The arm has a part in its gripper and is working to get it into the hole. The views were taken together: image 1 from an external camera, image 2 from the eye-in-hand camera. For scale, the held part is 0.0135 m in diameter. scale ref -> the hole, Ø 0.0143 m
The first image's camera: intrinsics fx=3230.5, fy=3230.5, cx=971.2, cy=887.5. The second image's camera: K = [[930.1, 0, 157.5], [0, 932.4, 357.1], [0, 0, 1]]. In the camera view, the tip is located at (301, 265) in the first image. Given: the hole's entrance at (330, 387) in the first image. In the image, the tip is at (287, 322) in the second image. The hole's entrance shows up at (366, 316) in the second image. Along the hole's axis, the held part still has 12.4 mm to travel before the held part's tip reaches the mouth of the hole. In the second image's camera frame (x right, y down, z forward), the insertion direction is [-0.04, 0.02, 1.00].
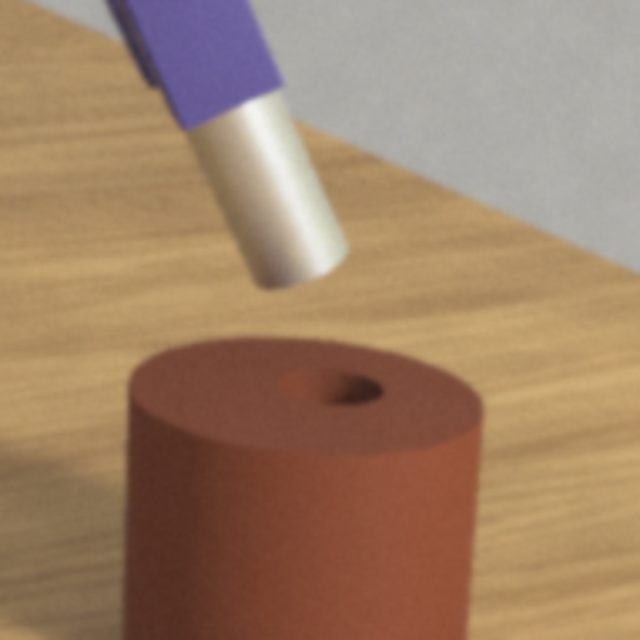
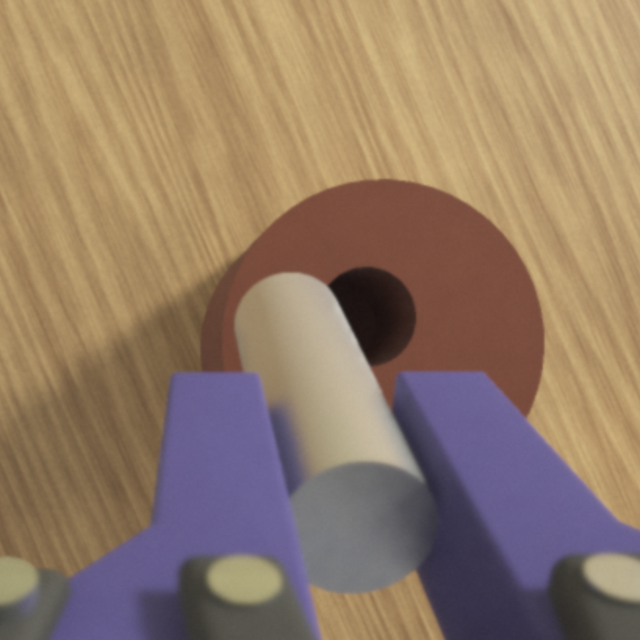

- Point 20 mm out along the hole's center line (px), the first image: (338, 241)
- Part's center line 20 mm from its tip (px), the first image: (239, 130)
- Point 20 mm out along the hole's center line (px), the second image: (410, 306)
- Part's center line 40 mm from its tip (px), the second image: (347, 498)
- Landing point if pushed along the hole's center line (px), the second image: (271, 327)
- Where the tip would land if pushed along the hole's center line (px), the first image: (297, 353)
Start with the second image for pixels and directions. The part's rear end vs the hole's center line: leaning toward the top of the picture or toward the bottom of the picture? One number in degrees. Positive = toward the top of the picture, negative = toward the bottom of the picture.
-26.3
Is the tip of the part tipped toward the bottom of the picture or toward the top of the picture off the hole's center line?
Up
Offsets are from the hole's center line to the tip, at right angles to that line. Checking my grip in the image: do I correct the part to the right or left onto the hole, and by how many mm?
Right, 13.6 mm
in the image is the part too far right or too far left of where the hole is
too far left
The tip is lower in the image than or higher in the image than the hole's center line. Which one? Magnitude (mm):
Lower, 1.6 mm
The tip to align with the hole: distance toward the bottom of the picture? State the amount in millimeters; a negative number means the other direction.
-1.6
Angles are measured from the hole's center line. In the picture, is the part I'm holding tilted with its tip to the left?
No
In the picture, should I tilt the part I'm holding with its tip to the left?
Yes
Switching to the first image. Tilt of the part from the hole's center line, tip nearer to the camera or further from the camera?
Further
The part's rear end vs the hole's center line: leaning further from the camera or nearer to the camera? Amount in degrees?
Nearer, 4.8°
